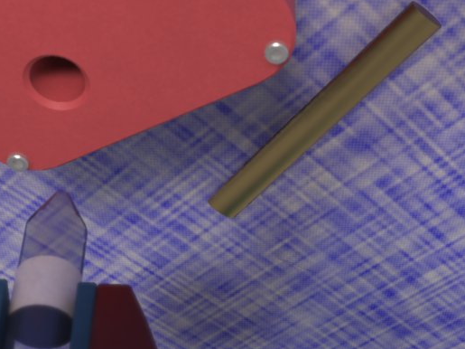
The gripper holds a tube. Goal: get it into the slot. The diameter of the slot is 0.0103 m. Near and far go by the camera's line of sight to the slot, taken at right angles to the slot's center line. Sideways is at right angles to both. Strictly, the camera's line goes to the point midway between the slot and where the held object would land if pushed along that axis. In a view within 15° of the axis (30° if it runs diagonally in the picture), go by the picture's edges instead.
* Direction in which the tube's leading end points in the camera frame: [-0.07, -0.71, 0.70]
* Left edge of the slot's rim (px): (28, 74)
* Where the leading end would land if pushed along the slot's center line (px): (93, 63)
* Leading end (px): (62, 195)
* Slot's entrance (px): (56, 83)
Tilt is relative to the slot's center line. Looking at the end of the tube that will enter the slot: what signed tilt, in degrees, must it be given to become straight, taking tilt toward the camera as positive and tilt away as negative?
4°
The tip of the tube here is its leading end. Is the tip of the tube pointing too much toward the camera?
No
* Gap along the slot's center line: 34.8 mm
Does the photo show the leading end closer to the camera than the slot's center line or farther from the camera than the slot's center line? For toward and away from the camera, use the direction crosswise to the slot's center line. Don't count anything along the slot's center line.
Closer
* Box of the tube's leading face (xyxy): [54, 189, 69, 200]
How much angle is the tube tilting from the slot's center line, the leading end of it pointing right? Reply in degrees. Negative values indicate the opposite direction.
-3
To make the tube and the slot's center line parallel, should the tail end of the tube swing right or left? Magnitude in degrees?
Left, 3 degrees
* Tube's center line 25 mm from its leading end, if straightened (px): (31, 323)
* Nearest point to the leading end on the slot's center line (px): (19, 215)
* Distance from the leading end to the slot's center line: 8.7 mm
